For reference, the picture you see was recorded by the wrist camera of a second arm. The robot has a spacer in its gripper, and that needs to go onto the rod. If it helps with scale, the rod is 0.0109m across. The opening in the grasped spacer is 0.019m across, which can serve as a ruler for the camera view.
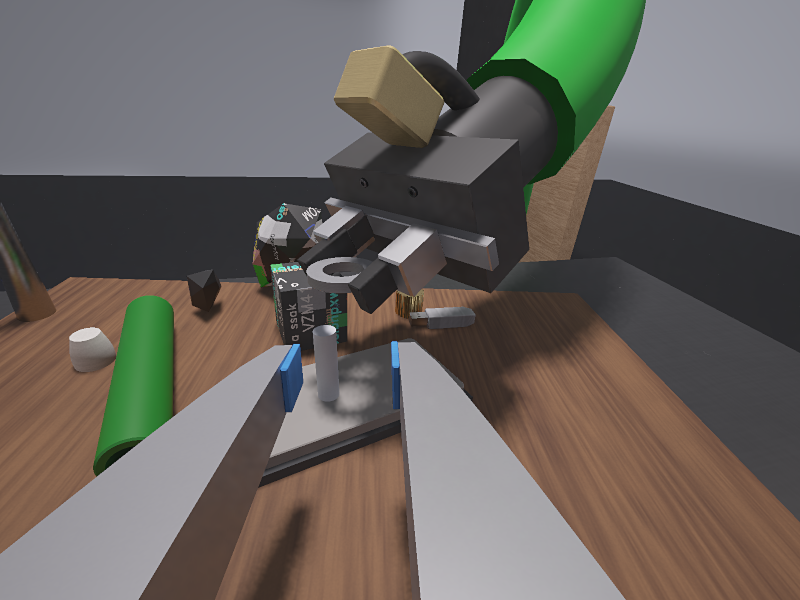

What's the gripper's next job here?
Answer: Shift the spacer 10.3 mm left and 6.5 mm closer to the camera. Then push it straight on.
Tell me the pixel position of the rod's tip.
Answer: (324, 330)
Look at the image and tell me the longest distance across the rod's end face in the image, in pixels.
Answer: 23 px
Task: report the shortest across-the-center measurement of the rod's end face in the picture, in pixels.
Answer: 11 px
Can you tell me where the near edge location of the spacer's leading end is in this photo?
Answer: (345, 293)
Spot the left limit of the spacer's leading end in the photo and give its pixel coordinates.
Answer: (307, 280)
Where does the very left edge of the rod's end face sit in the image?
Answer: (312, 331)
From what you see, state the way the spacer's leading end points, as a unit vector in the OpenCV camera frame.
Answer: [-0.02, 0.90, 0.43]
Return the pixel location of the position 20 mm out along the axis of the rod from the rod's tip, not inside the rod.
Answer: (321, 291)
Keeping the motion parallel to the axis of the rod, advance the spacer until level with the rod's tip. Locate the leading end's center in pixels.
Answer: (345, 322)
